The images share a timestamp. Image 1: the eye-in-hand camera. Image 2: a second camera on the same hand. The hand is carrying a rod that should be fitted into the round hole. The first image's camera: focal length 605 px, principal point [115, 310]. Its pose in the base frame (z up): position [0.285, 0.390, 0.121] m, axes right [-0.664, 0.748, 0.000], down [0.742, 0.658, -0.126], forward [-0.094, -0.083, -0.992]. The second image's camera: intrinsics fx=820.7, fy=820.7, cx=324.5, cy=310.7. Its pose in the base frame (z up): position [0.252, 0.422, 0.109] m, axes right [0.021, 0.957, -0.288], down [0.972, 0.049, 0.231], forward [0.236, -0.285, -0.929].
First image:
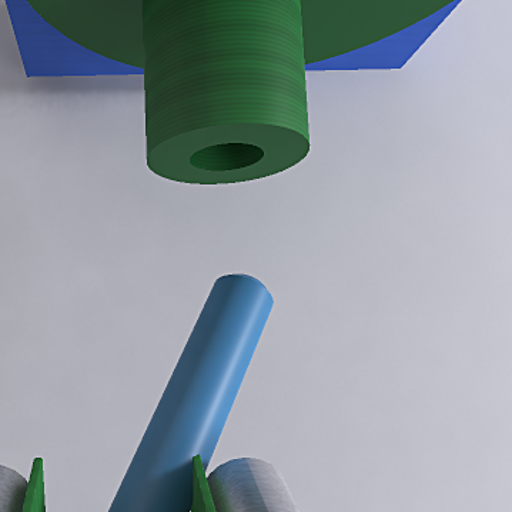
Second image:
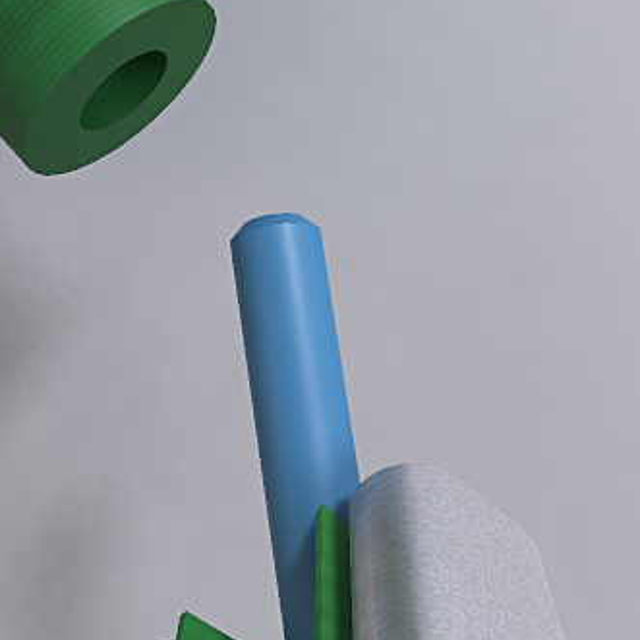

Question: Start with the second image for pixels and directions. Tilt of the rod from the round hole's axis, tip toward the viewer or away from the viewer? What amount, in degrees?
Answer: 10° away
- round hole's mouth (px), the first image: [226, 157]
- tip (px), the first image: [246, 286]
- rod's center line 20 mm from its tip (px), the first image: [194, 407]
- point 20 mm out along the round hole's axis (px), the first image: [232, 293]
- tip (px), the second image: [273, 222]
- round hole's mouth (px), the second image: [124, 92]
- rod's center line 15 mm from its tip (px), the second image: [296, 377]
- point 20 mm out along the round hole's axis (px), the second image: [263, 246]
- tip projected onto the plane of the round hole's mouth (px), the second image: [141, 75]
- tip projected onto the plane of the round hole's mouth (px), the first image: [240, 159]
